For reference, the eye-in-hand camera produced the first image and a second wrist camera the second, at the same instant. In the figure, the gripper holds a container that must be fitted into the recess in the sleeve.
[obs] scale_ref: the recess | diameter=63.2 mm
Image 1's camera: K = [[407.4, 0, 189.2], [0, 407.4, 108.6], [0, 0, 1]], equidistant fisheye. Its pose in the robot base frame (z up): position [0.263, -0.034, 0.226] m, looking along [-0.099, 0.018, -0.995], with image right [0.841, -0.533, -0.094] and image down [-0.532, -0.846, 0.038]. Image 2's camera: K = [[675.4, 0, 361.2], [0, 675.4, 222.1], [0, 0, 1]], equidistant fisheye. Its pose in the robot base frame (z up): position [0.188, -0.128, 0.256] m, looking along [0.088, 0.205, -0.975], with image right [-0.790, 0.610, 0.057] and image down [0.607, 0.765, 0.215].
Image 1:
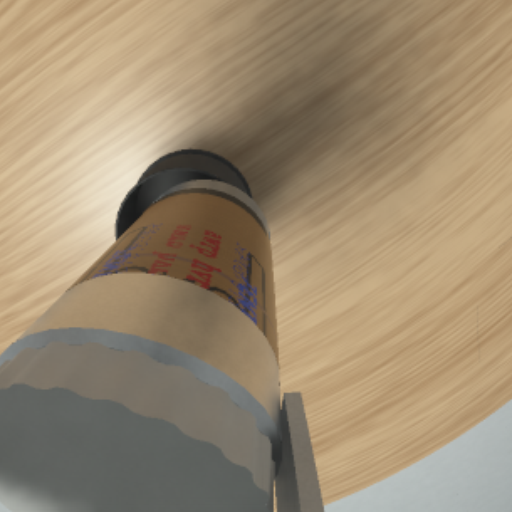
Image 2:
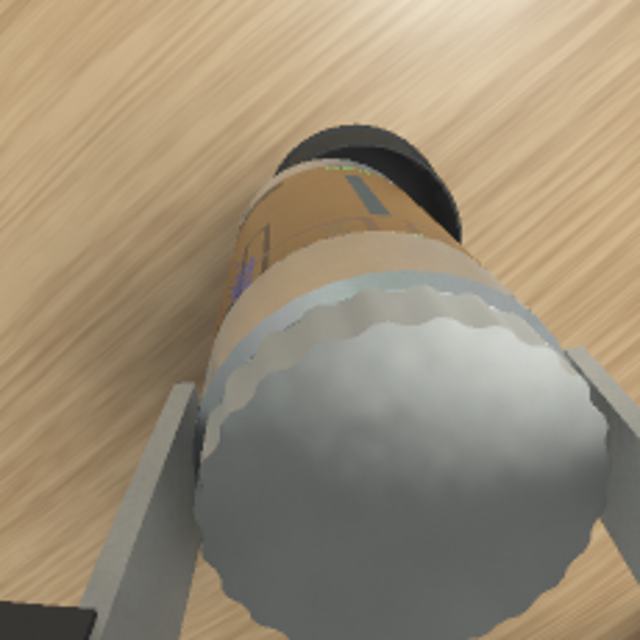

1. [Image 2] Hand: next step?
Swing the container's tail end 4° left, pivoting on its leading end. Shift the container 10.5 mm right. Then push it straight in.
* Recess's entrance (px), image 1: (183, 236)
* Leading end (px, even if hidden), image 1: (205, 240)
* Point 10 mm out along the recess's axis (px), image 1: (181, 244)
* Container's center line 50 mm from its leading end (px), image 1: (187, 290)
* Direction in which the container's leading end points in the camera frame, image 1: [0.16, -0.03, 0.99]
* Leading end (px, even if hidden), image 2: (329, 250)
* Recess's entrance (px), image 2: (361, 244)
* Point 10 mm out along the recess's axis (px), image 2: (363, 252)
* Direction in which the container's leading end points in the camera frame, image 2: [-0.12, -0.21, 0.97]
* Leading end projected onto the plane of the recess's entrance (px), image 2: (329, 246)
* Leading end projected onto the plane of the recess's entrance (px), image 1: (206, 237)
